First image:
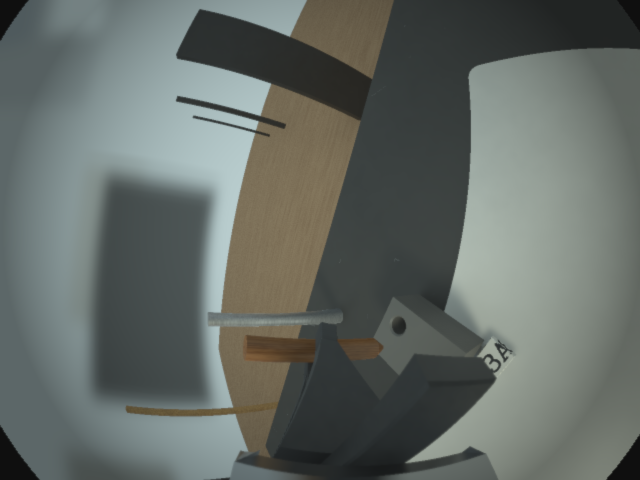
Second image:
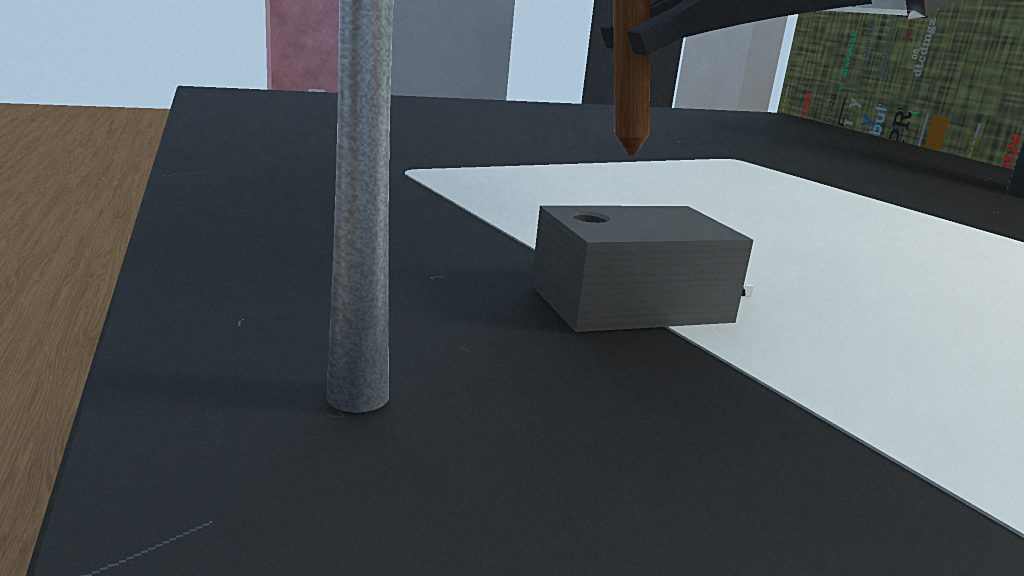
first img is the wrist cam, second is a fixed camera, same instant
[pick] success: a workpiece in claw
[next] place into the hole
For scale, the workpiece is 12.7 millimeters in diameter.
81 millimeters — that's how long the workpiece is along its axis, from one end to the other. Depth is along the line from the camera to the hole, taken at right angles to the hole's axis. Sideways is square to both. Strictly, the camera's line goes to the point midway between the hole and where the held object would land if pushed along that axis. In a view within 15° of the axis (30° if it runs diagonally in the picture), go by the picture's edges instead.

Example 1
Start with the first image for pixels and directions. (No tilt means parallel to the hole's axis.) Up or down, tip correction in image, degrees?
Up 8°
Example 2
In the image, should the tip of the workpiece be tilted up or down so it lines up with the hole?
up
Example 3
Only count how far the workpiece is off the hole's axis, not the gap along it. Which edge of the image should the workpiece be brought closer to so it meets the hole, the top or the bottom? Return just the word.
top
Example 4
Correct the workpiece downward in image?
No
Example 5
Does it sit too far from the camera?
No.
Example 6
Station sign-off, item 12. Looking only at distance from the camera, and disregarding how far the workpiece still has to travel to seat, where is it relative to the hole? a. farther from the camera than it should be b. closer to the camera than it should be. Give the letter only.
b
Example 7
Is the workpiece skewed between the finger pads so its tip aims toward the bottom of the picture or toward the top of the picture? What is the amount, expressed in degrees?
1° down
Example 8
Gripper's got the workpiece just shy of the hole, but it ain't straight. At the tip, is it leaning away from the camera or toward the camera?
Toward
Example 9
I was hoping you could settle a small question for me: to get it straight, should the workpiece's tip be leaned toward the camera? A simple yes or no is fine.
No
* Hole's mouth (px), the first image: (397, 325)
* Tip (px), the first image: (382, 347)
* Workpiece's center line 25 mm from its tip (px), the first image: (347, 349)
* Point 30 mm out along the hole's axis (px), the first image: (367, 332)
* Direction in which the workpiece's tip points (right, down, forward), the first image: [0.90, 0.20, 0.39]
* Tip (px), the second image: (632, 154)
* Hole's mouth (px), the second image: (589, 216)
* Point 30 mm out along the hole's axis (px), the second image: (600, 138)
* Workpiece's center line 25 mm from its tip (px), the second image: (631, 85)
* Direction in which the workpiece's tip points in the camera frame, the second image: [0.07, 0.92, 0.39]
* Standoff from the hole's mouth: 25.2 mm
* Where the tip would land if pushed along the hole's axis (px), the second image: (622, 219)
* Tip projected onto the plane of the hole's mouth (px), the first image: (406, 339)
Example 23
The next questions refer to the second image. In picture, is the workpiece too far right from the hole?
Yes
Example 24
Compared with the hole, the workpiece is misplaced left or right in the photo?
Right
